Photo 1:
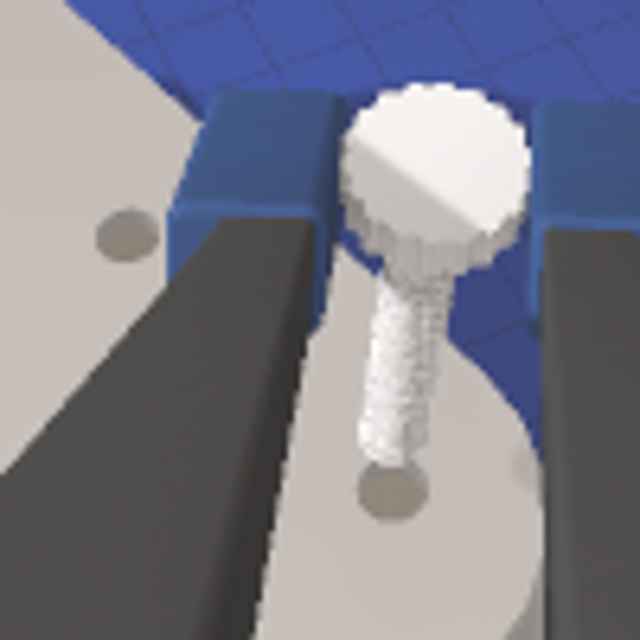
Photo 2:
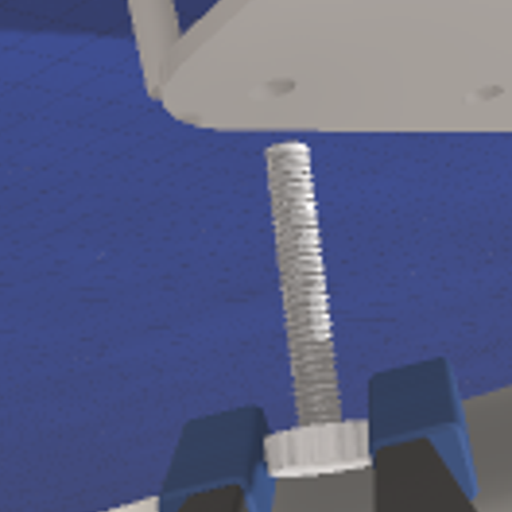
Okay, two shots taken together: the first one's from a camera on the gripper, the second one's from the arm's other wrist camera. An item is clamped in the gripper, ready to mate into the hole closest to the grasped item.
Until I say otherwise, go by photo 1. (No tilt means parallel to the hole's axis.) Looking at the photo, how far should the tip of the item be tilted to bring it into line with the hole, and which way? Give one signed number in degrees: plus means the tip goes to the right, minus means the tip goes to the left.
5°
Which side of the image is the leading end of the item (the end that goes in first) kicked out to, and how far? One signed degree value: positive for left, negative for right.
5°
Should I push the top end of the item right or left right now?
Left
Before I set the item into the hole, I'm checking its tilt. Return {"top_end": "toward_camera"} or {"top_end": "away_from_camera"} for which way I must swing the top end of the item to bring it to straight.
{"top_end": "away_from_camera"}
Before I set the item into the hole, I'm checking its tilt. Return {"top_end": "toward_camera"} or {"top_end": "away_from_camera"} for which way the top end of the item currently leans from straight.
{"top_end": "toward_camera"}
